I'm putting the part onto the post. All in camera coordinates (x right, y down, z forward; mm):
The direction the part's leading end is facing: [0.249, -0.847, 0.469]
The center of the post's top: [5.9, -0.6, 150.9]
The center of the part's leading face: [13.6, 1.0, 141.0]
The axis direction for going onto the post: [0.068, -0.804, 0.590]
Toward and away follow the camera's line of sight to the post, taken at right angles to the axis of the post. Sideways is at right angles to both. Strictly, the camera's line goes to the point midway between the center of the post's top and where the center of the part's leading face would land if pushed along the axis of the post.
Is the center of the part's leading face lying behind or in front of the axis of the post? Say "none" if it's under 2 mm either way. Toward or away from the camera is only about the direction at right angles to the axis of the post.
in front
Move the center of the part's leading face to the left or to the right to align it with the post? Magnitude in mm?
left, 8.4 mm
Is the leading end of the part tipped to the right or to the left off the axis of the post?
right
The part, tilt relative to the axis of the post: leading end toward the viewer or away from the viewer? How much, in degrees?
toward, 7°
